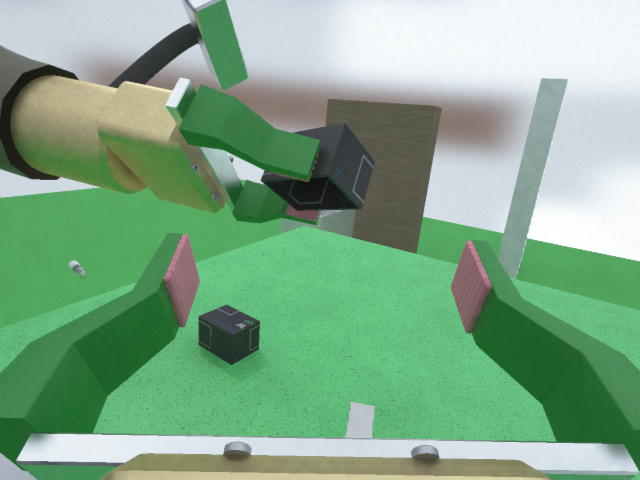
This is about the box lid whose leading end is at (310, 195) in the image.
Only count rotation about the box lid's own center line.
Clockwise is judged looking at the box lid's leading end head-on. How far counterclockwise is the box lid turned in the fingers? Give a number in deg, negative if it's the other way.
30

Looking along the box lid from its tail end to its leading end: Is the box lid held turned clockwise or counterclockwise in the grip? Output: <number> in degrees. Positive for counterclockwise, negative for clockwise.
-30

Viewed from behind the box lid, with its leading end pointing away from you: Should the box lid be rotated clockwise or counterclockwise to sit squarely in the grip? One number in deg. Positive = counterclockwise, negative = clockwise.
30

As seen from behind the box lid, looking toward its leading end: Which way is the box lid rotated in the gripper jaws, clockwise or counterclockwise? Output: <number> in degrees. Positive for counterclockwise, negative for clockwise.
-30
